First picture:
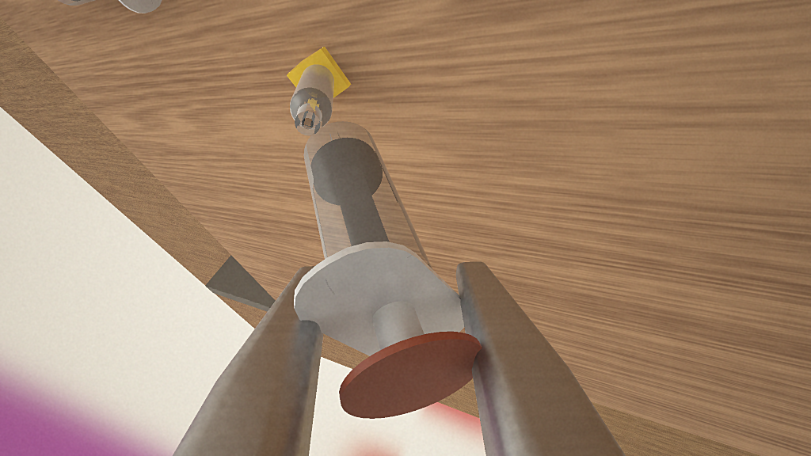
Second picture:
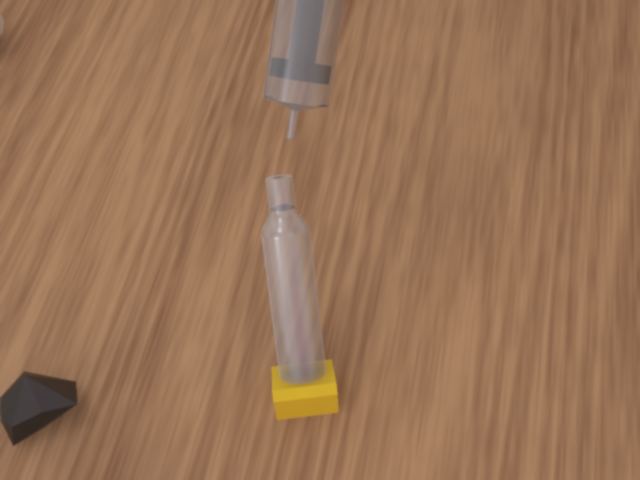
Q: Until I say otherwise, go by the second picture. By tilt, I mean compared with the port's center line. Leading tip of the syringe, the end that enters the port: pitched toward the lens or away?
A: Toward the lens
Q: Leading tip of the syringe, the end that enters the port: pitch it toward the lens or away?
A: Away
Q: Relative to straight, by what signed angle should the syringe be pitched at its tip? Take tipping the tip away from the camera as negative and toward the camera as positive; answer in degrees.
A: -2°
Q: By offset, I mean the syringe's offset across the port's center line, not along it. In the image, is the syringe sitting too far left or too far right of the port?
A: Right
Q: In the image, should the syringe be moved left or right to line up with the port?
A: Left
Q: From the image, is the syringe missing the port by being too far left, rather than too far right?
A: No
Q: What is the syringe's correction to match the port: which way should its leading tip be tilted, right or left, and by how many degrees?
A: Right, 15 degrees
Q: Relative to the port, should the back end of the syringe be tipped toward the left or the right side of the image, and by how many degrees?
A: Toward the left side, 15 degrees
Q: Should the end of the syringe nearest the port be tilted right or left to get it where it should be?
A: right
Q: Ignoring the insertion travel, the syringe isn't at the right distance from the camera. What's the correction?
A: Bring it closer to the camera.
